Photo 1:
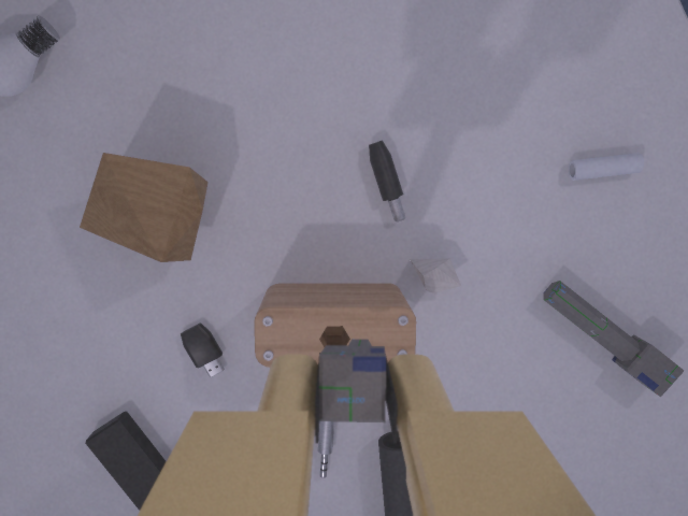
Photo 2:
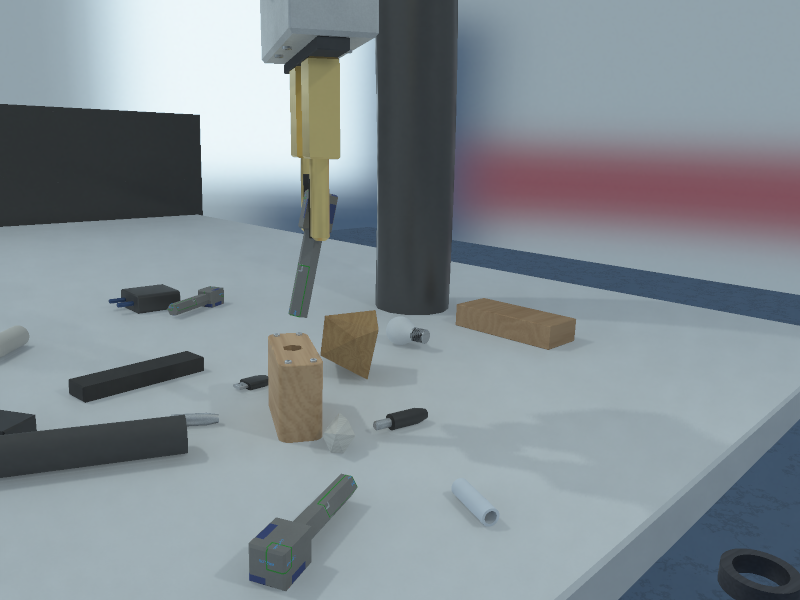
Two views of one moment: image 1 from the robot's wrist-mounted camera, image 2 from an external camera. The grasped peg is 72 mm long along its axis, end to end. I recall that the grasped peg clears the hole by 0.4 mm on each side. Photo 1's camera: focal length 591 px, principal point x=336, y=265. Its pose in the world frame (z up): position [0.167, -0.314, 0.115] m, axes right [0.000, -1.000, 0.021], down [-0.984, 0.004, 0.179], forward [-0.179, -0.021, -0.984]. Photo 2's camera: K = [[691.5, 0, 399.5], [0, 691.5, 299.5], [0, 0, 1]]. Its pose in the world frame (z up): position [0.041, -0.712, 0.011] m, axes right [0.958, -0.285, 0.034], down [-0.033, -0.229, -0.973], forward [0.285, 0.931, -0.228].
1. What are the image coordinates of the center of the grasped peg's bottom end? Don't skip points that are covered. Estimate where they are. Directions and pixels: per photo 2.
x=297, y=315

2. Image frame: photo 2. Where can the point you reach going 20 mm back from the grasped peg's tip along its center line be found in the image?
x=304, y=281

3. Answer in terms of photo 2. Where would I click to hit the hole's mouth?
x=292, y=347

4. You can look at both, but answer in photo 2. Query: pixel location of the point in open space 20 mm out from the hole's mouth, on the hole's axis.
x=292, y=315

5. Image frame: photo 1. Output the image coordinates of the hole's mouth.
x=334, y=339

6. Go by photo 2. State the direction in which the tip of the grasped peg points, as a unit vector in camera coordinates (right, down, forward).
[-0.20, 0.98, 0.08]

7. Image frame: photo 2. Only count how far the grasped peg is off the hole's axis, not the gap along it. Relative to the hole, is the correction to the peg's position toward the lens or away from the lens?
Away from the lens

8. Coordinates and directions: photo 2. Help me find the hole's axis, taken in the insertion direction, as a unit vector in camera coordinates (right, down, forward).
[-0.03, 0.97, 0.23]

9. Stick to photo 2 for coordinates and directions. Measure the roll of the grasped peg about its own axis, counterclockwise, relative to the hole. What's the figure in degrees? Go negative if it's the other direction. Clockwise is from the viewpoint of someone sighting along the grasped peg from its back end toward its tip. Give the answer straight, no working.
0

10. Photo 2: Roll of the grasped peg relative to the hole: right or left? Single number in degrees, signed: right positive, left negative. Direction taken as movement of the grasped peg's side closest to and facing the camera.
0

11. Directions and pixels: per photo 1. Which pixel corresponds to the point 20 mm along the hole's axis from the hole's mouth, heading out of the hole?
x=335, y=355

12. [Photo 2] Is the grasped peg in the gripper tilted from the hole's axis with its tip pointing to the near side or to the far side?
Near side

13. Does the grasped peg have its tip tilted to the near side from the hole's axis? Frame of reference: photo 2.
Yes

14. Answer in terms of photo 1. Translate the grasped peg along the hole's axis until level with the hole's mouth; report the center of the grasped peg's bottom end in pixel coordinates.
x=356, y=335

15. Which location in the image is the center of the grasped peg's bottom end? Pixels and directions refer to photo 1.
x=359, y=352

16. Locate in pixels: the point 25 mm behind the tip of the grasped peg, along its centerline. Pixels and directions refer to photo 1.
x=357, y=362

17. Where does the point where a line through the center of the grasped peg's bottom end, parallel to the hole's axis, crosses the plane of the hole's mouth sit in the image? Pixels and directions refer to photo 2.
x=297, y=352
